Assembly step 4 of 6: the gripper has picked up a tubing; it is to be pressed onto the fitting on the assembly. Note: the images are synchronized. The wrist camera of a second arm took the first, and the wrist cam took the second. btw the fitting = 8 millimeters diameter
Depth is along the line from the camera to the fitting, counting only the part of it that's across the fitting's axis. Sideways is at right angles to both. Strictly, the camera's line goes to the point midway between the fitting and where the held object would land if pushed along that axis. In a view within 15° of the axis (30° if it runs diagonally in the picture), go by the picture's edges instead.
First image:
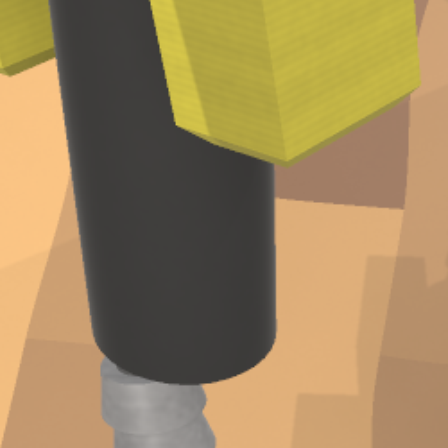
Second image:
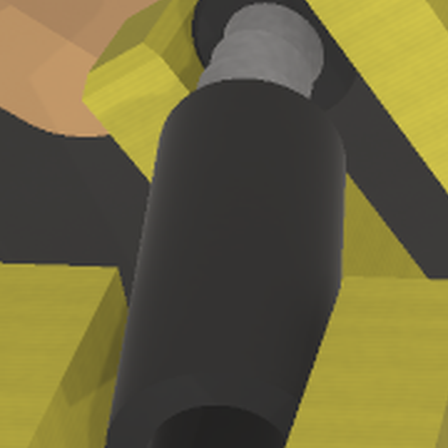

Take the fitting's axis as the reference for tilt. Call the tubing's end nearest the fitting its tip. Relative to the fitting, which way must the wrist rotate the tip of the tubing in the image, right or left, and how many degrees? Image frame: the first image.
Right, 7 degrees

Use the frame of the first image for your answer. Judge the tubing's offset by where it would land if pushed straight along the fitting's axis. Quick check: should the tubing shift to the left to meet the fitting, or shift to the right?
It should shift to the left.

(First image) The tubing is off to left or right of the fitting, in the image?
Right

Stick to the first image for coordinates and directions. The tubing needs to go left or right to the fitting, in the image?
Left

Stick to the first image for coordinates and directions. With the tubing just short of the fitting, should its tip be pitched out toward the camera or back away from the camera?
Out toward the camera

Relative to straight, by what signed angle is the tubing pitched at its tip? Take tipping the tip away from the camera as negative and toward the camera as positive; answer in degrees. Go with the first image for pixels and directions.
-8°

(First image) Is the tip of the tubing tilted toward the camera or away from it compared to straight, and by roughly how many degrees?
Away from the camera, 8°
